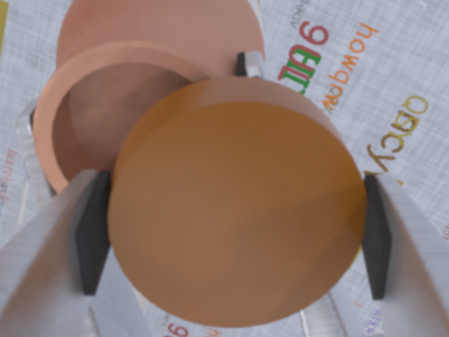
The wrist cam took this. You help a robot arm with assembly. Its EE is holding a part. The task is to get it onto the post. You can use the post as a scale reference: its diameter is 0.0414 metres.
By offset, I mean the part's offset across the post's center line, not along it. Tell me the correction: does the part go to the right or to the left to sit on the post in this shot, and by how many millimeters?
To the left, 19 millimeters
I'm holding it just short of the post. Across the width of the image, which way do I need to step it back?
To the left.
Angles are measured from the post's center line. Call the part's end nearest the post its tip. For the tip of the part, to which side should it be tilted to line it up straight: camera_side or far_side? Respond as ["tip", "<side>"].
["tip", "camera_side"]
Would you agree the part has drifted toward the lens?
No
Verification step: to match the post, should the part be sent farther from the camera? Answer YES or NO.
NO
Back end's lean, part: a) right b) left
a
